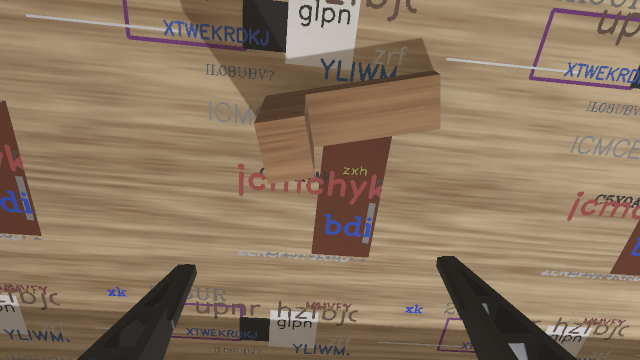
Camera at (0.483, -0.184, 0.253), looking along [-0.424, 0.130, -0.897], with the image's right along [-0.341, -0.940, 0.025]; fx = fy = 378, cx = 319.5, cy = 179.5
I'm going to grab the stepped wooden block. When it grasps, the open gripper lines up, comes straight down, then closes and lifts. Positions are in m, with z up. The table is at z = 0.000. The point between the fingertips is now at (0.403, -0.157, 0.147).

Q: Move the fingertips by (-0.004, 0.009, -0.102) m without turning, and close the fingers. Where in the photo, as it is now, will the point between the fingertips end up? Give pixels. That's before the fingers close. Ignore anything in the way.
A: (301, 164)

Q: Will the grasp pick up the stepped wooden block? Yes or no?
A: Yes
